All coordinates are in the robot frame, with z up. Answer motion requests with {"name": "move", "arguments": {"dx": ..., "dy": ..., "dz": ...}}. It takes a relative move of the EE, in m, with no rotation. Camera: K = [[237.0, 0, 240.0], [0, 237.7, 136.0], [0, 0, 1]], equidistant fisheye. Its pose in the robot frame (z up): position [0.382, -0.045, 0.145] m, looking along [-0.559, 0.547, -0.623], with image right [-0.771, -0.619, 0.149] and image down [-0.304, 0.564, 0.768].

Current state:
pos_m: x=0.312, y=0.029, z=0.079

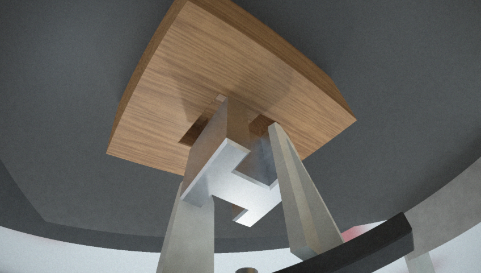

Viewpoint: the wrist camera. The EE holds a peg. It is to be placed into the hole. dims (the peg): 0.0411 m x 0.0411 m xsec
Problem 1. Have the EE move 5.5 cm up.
{"name": "move", "arguments": {"dx": 0.000, "dy": 0.000, "dz": 0.055}}

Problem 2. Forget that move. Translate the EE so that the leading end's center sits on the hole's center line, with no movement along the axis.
{"name": "move", "arguments": {"dx": -0.001, "dy": 0.008, "dz": 0.000}}
